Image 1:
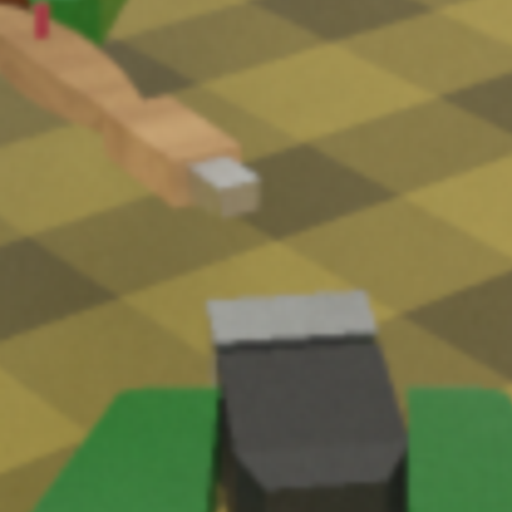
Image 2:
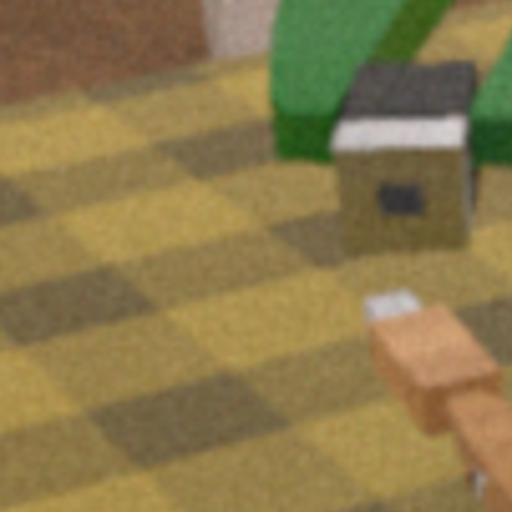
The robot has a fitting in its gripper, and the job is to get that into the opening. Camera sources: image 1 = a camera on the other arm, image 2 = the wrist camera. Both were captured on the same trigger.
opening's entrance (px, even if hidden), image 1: [287, 359]
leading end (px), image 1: [239, 199]
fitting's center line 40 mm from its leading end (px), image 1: [33, 52]
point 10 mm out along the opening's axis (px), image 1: [273, 298]
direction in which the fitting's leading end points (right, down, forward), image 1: [0.53, 0.41, -0.74]
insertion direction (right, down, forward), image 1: [0.14, 0.49, -0.86]
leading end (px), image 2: [386, 310]
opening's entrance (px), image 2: [401, 200]
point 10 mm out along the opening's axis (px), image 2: [391, 244]
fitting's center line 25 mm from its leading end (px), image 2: [492, 438]
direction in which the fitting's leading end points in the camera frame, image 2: [-0.41, -0.47, 0.78]
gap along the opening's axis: 26 mm
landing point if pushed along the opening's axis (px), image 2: [412, 188]
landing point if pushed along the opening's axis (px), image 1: [272, 346]
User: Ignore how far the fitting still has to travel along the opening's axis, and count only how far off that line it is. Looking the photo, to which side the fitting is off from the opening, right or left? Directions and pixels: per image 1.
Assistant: Left
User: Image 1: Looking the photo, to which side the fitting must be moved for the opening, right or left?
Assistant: Right
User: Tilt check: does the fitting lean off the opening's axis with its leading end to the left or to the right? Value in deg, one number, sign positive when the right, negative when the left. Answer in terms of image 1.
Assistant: 24
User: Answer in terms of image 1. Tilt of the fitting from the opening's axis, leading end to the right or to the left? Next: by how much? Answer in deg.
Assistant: right, 24 deg
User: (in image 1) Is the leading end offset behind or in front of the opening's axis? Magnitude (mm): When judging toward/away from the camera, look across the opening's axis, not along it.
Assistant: in front, 1 mm
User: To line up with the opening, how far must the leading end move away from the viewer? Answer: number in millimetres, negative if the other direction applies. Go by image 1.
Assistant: 1
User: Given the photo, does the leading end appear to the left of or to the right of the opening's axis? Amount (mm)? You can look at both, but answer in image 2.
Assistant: right, 1 mm
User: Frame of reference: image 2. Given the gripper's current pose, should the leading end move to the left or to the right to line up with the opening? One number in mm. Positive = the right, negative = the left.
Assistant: -1
